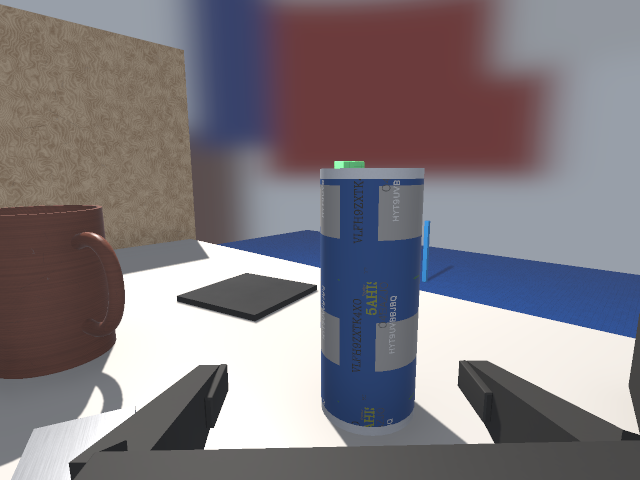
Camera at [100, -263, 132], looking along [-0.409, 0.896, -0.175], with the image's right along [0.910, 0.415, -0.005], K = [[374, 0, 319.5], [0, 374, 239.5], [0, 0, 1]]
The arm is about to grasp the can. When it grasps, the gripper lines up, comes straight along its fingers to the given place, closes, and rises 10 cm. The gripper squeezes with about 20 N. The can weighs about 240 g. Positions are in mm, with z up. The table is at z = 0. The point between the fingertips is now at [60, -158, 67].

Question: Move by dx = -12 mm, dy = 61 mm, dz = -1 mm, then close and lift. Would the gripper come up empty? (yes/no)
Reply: yes
